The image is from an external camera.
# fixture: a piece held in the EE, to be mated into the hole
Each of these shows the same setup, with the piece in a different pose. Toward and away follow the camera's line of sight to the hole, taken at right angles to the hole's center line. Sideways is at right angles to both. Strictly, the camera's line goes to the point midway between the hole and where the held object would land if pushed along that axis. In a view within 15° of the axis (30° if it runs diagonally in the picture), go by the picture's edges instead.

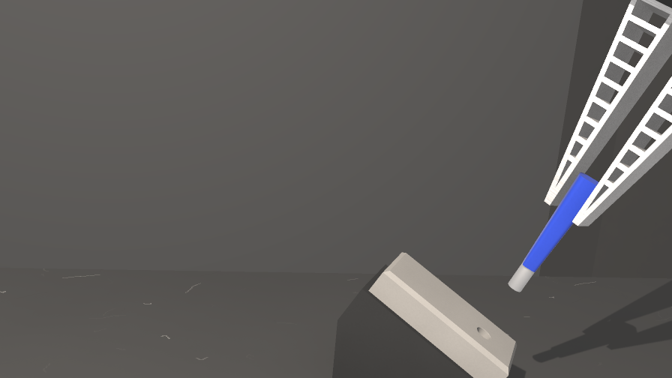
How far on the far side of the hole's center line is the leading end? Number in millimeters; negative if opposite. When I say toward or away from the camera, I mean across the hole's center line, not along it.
0.6
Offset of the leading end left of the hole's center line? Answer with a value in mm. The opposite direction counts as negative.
3.3
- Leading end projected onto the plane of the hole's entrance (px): (478,327)
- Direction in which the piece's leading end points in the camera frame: [-0.47, 0.82, 0.32]

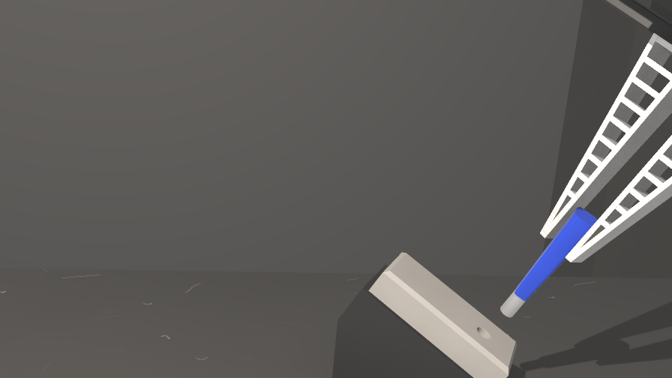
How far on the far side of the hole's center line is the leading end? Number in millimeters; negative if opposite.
2.2
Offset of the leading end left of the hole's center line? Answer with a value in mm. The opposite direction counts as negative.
-1.1
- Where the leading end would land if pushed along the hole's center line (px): (487,333)
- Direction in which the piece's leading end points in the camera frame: [-0.46, 0.76, 0.46]

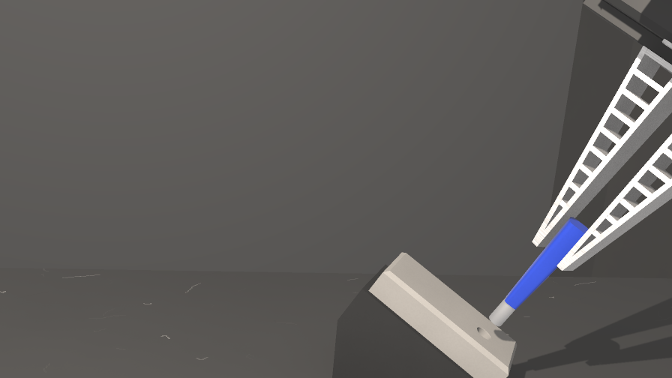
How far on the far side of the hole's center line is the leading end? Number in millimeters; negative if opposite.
0.0
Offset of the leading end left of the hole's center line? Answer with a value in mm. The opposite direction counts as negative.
0.0
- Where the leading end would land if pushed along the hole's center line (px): (483,333)
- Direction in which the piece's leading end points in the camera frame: [-0.54, 0.76, 0.36]

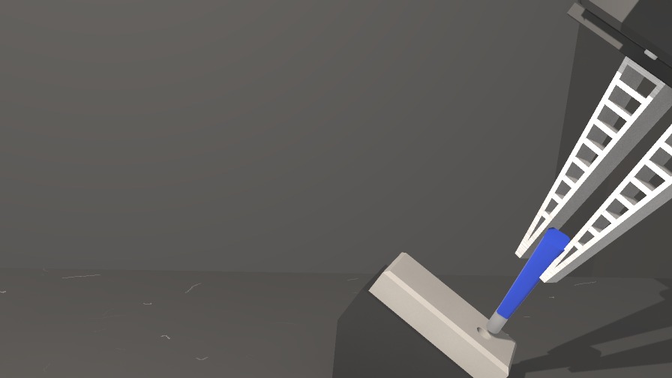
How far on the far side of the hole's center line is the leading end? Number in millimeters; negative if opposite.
4.4
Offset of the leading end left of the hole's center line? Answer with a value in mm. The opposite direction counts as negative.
-1.2
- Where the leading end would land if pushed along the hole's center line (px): (488,332)
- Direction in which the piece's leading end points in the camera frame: [-0.33, 0.75, 0.57]

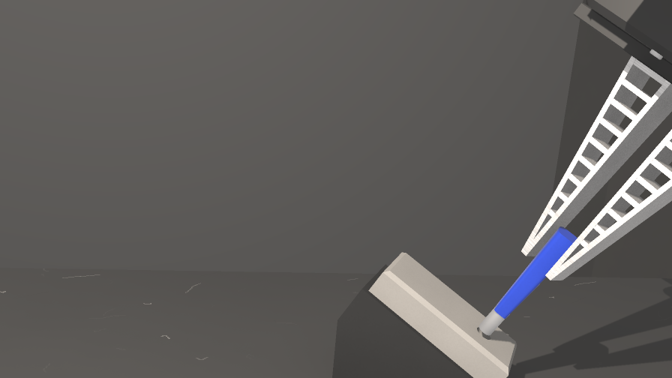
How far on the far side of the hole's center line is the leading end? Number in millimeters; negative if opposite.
-2.3
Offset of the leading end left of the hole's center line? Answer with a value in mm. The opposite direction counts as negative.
0.7
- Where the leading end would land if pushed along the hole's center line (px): (481,333)
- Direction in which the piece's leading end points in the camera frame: [-0.54, 0.76, 0.36]

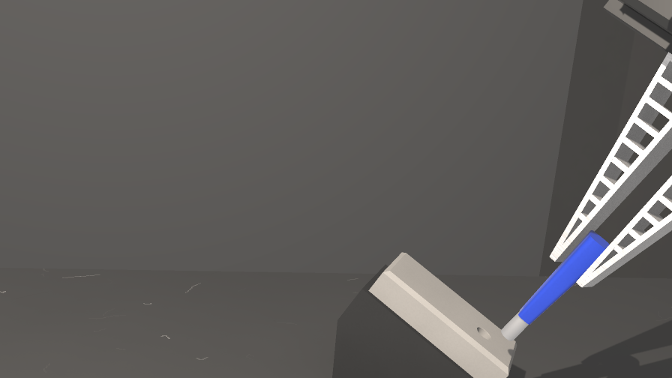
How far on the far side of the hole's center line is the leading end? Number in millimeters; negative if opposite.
-10.0
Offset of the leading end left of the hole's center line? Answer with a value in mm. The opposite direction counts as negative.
-7.7
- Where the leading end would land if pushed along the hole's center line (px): (491,352)
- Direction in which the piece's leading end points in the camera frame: [-0.56, 0.74, 0.38]

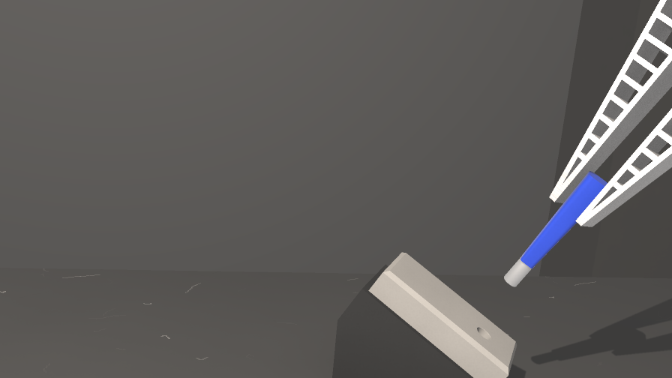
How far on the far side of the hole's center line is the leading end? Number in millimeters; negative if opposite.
-6.6
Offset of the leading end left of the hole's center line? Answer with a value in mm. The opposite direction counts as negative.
6.2
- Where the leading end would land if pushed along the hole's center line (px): (469,327)
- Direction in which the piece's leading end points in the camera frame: [-0.54, 0.76, 0.36]

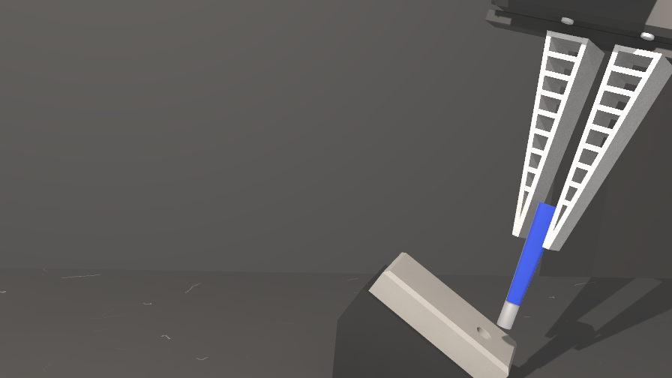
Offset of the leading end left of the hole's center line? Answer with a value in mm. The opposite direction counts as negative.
-4.3
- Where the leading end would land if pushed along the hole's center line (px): (491,340)
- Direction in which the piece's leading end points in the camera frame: [-0.33, 0.94, 0.10]
